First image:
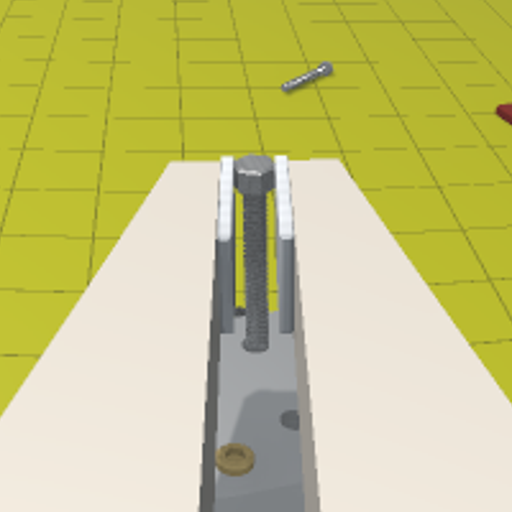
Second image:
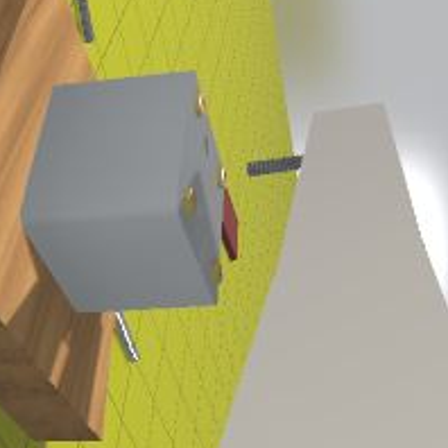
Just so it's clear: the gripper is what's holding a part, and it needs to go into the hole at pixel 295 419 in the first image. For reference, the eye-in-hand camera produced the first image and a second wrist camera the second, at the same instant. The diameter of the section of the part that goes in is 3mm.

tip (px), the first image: (257, 343)
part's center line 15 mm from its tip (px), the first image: (255, 246)
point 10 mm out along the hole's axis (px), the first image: (300, 363)
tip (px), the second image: (247, 169)
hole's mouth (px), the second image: (200, 211)
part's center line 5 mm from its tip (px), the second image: (274, 165)
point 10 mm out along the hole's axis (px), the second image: (253, 207)
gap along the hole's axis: 9.4 mm
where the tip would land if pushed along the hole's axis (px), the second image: (198, 173)
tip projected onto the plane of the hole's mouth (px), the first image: (254, 395)
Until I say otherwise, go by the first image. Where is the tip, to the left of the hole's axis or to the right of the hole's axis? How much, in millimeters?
5.6 mm left
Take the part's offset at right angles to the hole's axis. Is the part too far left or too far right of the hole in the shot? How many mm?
Left, 5.6 mm
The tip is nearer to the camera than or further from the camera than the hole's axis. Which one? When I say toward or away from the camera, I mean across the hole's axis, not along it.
further
